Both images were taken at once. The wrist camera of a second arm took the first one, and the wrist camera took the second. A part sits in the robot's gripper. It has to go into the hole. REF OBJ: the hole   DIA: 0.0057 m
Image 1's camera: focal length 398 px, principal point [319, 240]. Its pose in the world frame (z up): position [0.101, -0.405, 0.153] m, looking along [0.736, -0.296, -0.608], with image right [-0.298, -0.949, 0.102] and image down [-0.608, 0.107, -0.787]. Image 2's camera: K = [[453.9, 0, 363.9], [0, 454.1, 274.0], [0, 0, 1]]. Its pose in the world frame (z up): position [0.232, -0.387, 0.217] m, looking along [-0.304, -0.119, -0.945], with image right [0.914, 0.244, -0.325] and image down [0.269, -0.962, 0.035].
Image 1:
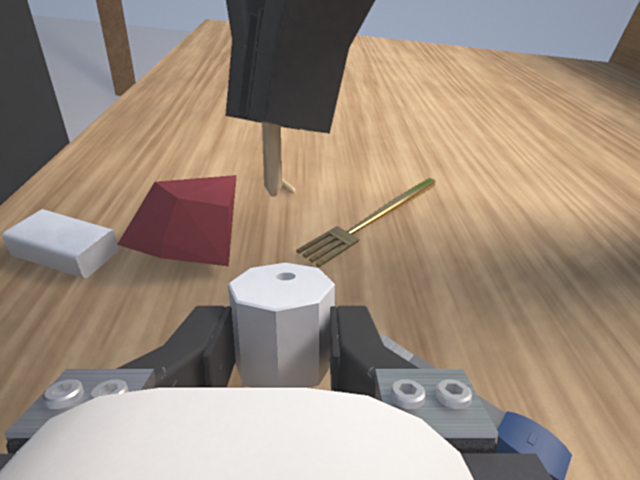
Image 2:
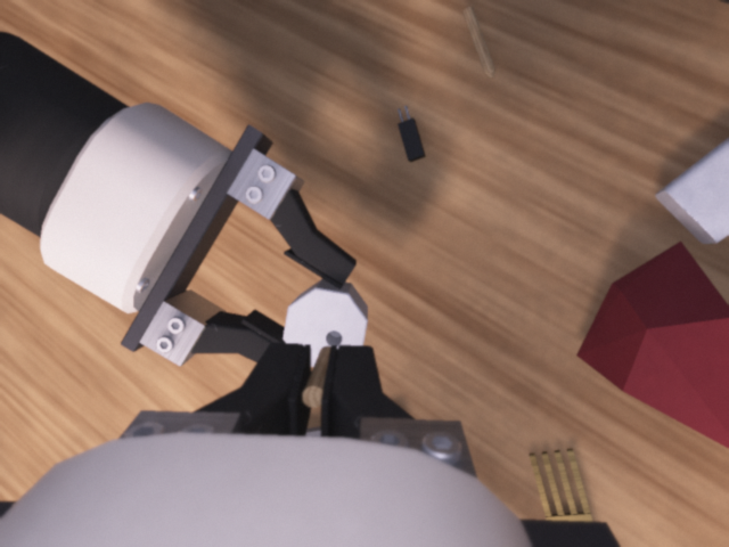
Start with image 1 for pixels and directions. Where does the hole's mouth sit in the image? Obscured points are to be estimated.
[285, 276]
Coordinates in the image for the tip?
[273, 196]
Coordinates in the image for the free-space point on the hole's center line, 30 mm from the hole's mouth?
[282, 171]
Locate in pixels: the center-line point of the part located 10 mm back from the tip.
[272, 157]
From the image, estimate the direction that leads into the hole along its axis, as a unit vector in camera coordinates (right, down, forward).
[0.00, 0.94, 0.34]
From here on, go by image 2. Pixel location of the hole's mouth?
[334, 338]
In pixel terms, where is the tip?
[328, 351]
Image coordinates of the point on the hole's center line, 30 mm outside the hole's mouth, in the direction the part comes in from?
[325, 367]
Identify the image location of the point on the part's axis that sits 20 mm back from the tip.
[320, 375]
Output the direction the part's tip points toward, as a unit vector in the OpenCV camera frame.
[0.02, -0.13, 0.99]
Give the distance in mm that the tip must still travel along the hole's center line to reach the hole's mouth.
23.8 mm
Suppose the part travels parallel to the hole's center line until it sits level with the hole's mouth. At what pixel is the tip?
[334, 330]
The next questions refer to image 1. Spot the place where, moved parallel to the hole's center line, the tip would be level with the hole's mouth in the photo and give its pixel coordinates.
[276, 278]
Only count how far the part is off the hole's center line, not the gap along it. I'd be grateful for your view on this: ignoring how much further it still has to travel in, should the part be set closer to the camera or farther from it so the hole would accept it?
farther
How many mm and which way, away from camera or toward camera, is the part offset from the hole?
1.0 mm toward the camera.
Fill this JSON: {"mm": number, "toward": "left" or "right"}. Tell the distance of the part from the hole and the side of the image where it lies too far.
{"mm": 2.6, "toward": "left"}
